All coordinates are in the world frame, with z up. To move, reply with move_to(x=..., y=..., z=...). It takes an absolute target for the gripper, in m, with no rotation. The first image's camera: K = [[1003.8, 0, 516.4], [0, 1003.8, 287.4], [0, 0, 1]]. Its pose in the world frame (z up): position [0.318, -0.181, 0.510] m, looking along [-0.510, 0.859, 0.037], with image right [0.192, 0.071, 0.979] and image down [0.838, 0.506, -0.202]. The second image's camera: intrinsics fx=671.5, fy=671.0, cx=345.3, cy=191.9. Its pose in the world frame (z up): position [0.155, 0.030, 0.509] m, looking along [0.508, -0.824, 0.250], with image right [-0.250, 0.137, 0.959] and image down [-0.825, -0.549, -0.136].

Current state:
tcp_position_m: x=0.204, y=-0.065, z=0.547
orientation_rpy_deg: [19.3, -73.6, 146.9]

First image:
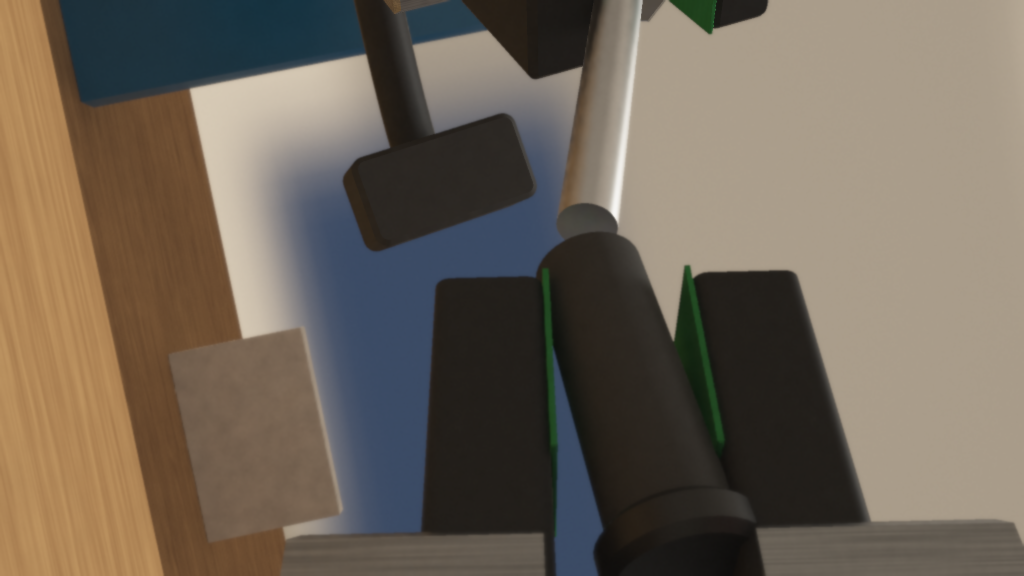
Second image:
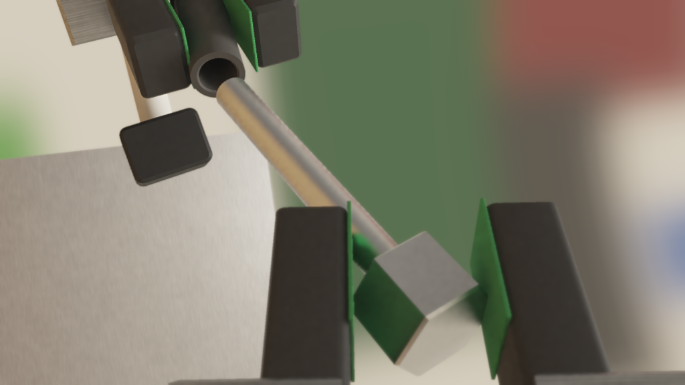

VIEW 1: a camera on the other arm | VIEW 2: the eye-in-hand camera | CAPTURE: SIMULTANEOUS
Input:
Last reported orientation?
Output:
[19.3, -73.6, 146.9]
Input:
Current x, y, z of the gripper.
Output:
x=0.204, y=-0.065, z=0.547
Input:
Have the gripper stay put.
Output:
move_to(x=0.204, y=-0.065, z=0.547)
